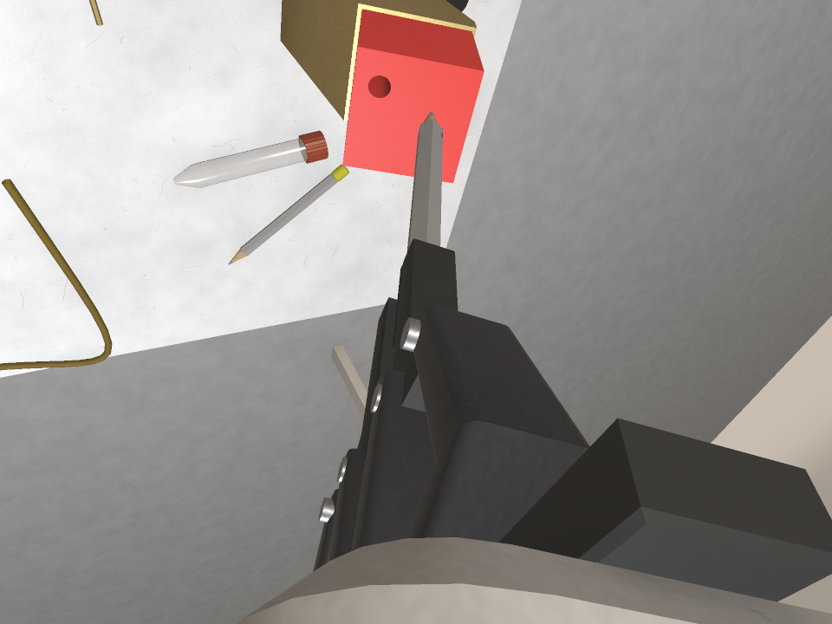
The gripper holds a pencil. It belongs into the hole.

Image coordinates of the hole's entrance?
[379, 86]
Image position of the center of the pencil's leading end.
[431, 112]
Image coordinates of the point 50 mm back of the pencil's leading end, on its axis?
[427, 185]
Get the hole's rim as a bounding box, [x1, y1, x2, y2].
[368, 75, 390, 98]
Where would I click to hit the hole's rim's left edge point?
[368, 87]
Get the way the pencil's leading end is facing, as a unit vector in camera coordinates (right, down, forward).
[0.04, -0.67, 0.74]
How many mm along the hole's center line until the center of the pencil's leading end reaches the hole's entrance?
37 mm
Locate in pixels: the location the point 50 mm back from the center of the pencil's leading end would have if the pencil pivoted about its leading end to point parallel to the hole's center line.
[440, 189]
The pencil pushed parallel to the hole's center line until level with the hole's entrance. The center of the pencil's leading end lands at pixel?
[426, 71]
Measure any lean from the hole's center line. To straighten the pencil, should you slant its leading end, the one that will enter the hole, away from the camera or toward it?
toward
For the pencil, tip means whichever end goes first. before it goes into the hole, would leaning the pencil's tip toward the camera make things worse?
no
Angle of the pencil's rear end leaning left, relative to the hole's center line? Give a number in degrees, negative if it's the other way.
4.4
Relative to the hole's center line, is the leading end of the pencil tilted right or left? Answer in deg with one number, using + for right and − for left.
4.4
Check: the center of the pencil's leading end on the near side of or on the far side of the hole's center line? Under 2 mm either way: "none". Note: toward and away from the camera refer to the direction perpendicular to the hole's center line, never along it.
Near side
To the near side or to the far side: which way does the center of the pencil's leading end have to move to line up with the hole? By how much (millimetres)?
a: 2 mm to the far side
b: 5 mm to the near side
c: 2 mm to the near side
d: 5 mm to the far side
d
